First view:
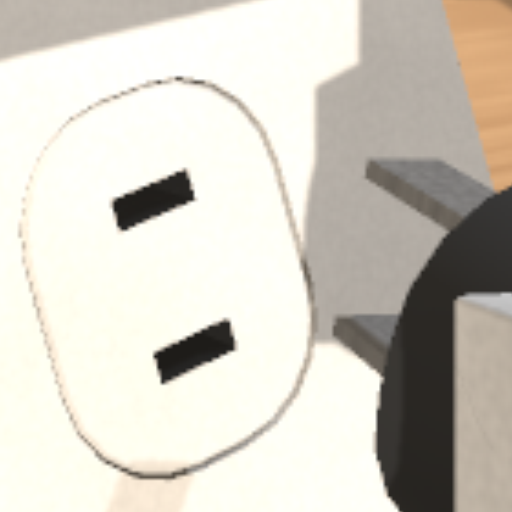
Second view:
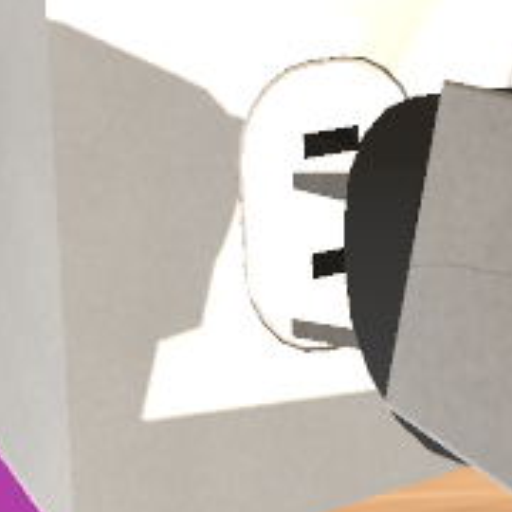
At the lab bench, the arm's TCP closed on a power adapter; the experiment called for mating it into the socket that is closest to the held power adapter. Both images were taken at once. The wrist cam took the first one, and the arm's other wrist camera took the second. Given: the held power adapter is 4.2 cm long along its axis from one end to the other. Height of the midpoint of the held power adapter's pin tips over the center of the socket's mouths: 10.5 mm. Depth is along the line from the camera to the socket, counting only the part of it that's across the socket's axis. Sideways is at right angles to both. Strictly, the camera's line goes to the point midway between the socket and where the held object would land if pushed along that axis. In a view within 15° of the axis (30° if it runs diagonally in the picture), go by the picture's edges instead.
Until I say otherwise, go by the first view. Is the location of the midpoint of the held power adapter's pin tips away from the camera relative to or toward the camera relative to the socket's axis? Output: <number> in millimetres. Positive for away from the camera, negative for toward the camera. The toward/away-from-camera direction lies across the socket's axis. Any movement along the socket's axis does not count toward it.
9.5

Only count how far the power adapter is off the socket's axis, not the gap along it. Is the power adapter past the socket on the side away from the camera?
Yes

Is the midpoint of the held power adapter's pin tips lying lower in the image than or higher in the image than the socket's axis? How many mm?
higher, 7.2 mm

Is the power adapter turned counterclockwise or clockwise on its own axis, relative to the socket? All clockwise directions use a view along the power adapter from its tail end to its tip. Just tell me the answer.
clockwise

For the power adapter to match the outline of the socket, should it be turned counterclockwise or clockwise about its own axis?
counterclockwise

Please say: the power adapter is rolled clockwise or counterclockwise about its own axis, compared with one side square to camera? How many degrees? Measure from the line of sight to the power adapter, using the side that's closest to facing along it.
counterclockwise, 29 degrees

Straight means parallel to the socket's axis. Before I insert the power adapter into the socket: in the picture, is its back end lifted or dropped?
Dropped

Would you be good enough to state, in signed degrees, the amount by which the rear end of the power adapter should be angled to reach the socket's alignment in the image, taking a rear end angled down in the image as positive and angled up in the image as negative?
-16°

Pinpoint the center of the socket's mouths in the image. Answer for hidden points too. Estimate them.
(174, 275)

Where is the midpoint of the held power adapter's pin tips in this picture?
(381, 244)

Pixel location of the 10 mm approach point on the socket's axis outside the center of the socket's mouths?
(253, 306)

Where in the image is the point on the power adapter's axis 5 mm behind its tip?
(428, 277)

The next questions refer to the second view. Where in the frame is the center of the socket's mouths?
(336, 201)

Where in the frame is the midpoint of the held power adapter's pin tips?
(314, 257)

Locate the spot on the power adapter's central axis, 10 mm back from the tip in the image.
(402, 265)

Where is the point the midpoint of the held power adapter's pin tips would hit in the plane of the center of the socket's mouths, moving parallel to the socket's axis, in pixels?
(244, 221)

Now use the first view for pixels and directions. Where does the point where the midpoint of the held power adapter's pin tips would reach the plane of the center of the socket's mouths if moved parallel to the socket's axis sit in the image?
(289, 219)

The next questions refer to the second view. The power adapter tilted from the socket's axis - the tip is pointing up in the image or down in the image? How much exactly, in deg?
down, 16 degrees

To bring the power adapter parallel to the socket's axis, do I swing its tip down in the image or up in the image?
up
